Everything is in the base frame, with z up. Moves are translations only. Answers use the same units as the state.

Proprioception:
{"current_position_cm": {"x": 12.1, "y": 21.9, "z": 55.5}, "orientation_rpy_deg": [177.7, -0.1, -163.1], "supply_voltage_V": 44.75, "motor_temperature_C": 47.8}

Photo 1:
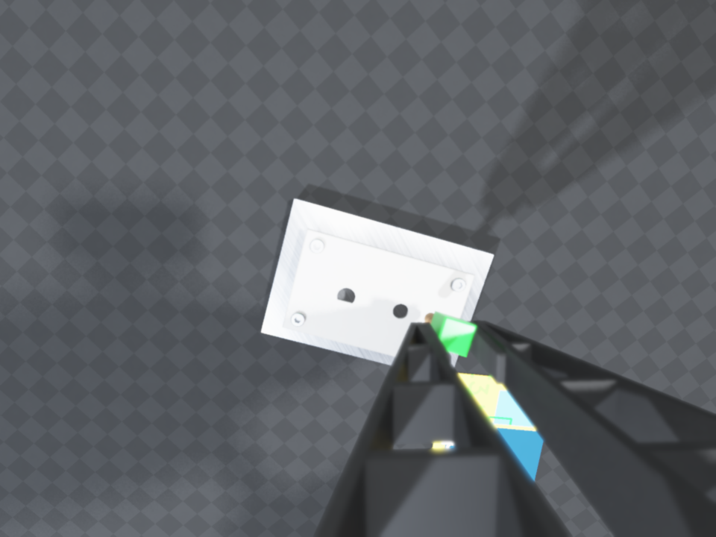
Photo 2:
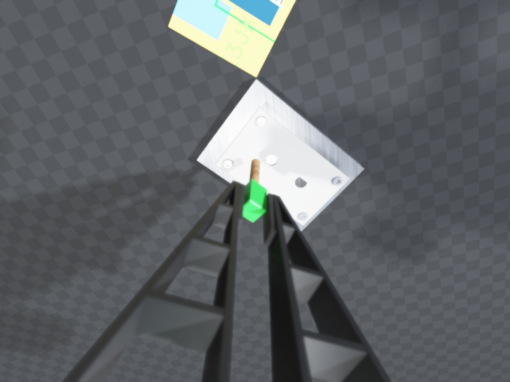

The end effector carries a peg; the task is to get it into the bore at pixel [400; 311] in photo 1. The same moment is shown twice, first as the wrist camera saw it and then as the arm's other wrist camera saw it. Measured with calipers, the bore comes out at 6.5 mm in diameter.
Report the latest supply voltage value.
44.75 V
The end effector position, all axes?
{"x": 12.1, "y": 21.9, "z": 55.5}
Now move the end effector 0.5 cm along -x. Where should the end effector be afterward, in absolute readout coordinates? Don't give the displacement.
{"x": 11.6, "y": 21.9, "z": 55.5}
